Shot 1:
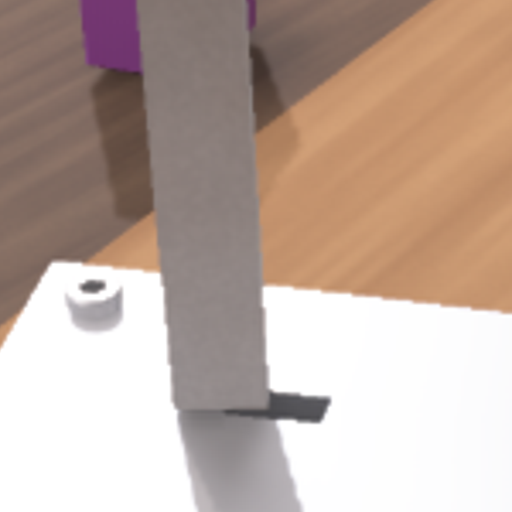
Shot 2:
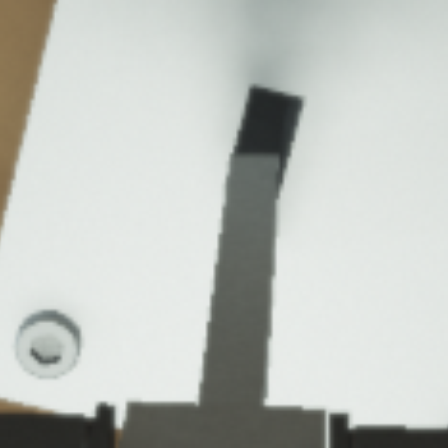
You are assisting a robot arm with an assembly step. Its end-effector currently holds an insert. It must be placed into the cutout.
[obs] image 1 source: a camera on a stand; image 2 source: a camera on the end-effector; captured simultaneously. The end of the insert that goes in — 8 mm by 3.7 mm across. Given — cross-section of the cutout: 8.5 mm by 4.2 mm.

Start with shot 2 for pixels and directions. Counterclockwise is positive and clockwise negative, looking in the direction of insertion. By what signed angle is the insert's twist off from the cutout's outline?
+13°

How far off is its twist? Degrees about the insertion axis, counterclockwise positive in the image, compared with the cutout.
+13

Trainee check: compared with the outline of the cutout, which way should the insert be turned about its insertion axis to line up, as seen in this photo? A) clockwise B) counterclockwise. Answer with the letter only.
A

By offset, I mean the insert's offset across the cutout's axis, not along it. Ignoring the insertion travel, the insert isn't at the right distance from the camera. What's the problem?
It's too far from the camera.
